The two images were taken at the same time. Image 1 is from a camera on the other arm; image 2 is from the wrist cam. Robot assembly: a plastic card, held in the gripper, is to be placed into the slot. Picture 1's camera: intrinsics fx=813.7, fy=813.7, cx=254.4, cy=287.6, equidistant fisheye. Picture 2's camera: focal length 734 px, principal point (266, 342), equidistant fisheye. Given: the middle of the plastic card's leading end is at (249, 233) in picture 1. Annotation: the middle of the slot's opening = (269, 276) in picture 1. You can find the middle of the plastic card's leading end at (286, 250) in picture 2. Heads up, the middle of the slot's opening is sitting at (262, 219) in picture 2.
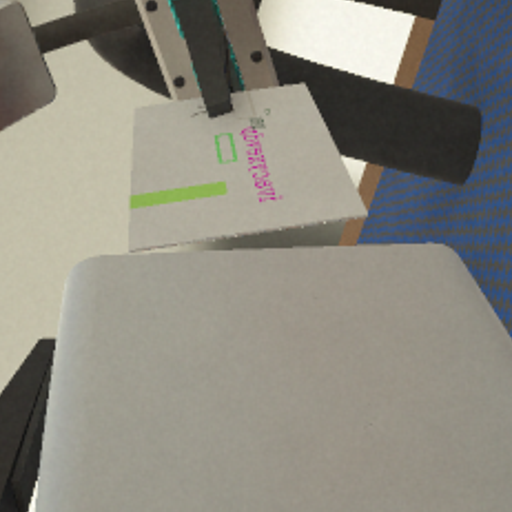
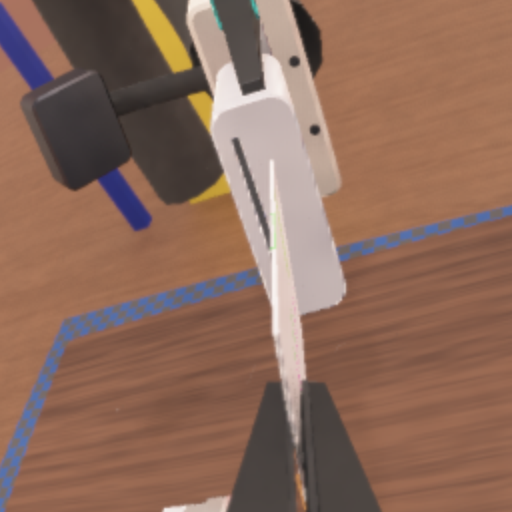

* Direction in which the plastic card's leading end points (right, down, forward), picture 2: [0.00, -0.54, 0.84]
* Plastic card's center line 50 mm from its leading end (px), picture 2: (292, 349)
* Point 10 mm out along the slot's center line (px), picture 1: (262, 250)
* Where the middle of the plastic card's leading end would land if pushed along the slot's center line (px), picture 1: (265, 304)

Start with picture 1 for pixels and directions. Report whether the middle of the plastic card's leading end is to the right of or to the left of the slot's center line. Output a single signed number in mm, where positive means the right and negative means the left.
-2

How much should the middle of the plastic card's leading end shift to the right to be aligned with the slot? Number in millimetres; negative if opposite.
2

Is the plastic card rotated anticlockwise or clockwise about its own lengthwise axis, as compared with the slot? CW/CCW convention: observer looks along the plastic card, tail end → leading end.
Clockwise
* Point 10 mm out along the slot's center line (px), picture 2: (263, 231)
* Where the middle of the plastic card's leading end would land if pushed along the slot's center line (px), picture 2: (281, 212)

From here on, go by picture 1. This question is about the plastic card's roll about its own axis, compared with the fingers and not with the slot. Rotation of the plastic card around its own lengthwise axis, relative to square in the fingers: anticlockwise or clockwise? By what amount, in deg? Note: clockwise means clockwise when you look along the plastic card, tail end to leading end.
Anticlockwise, 10.5°

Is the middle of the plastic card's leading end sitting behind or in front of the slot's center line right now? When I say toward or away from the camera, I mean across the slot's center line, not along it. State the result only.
Behind

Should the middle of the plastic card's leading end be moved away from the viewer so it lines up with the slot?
No
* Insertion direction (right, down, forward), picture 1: [0.12, 0.53, -0.84]
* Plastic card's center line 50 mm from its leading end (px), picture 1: (229, 141)
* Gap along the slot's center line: 29 mm
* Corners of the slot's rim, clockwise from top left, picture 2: (231, 141), (238, 139), (290, 291), (283, 293)

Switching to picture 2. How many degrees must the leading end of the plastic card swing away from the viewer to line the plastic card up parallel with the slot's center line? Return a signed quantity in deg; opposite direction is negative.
0.6

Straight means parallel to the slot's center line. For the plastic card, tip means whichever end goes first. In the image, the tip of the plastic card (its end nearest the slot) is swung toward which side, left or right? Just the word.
right

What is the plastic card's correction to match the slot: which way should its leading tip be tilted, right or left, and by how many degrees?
Left, 2.1 degrees
